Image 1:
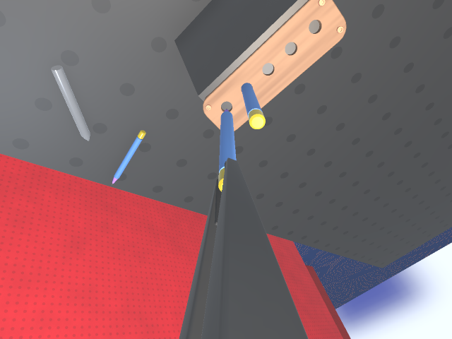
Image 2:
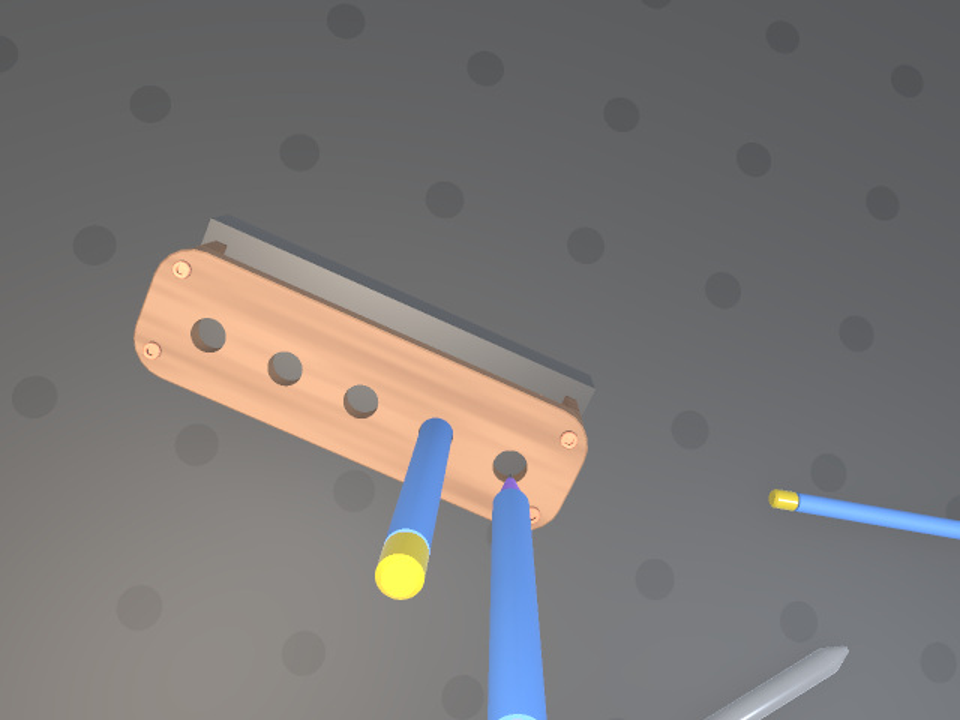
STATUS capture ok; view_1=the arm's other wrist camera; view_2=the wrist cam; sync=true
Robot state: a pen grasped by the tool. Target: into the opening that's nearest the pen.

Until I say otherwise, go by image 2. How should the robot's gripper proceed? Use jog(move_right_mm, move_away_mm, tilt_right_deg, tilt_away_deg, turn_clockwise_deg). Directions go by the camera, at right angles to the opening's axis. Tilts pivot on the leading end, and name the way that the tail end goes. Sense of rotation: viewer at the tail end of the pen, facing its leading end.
jog(0.0, -0.1, 0, 0, 0)
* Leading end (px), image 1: [226, 109]
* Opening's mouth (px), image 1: [226, 107]
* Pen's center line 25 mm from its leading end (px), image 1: [226, 121]
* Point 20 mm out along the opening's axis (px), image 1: [227, 116]
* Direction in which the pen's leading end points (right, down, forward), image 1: [0.00, -0.47, 0.88]
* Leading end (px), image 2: [510, 475]
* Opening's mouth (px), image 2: [510, 466]
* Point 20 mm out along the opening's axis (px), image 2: [510, 501]
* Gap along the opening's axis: 5.0 mm
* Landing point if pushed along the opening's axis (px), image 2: [509, 467]
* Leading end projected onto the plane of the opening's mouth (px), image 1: [226, 107]
